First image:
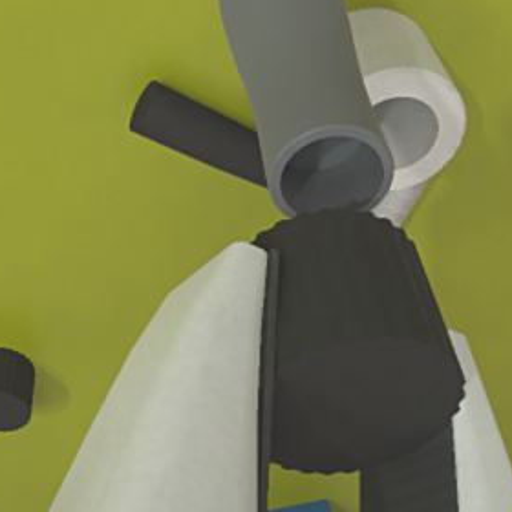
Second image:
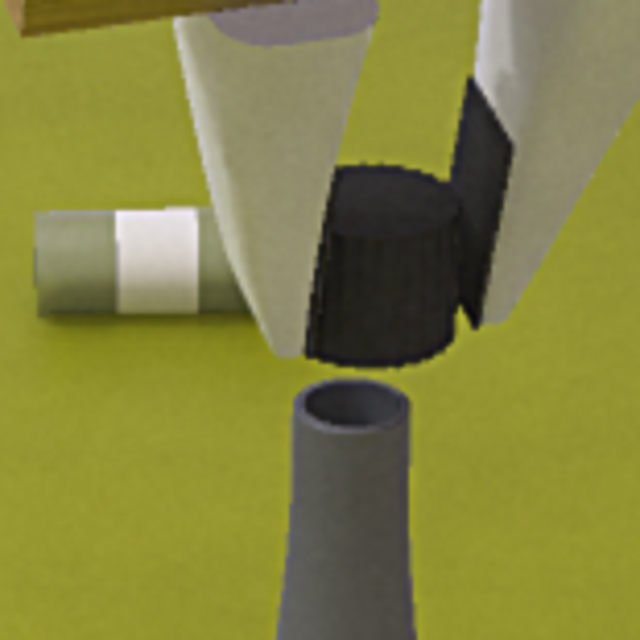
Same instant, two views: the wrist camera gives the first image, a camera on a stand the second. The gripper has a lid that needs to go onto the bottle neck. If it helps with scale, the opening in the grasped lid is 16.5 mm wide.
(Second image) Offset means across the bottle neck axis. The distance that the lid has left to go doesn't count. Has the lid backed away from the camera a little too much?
No
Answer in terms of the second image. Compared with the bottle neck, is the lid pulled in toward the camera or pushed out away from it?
Pulled in
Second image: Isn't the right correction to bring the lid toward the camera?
No
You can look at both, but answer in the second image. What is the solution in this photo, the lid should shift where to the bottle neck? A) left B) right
A
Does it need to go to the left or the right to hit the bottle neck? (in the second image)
left
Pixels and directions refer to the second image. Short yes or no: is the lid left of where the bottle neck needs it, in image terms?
No
